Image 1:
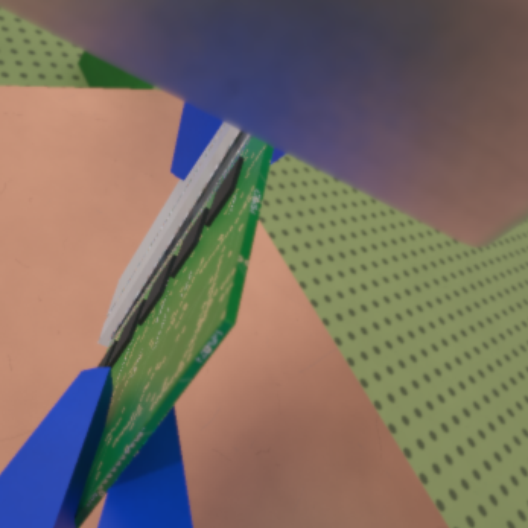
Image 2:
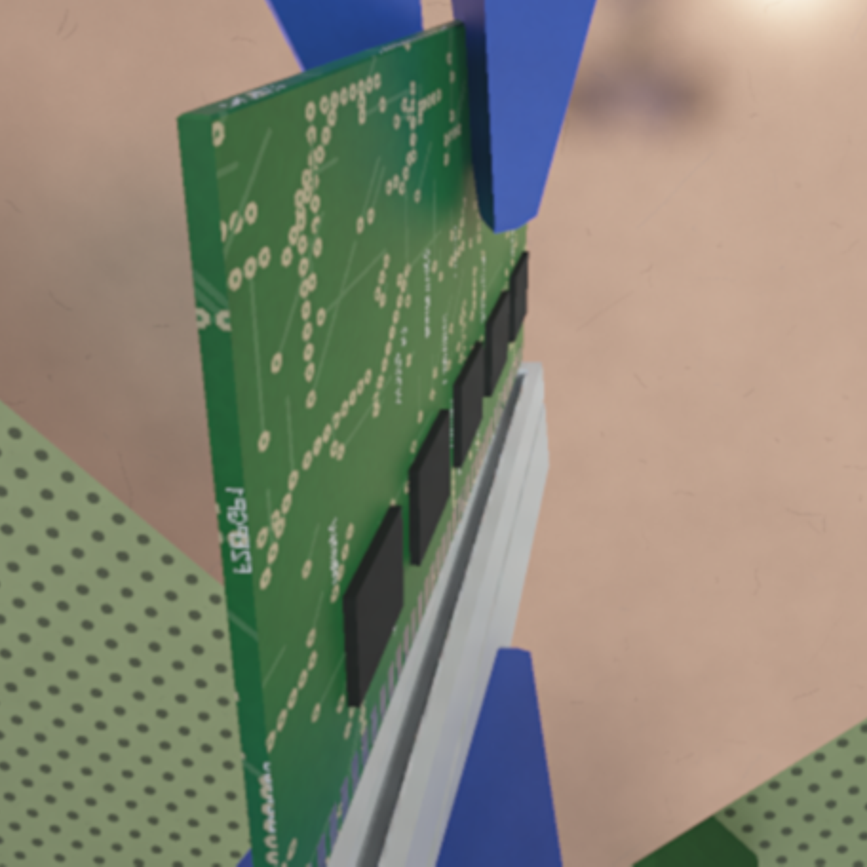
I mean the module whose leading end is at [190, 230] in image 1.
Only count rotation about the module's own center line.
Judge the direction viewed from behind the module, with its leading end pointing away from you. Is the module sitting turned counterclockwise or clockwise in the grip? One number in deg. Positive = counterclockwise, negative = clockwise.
-31

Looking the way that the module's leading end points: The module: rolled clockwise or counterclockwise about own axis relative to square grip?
clockwise

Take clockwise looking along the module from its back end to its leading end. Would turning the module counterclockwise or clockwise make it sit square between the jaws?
counterclockwise

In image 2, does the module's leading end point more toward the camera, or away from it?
away
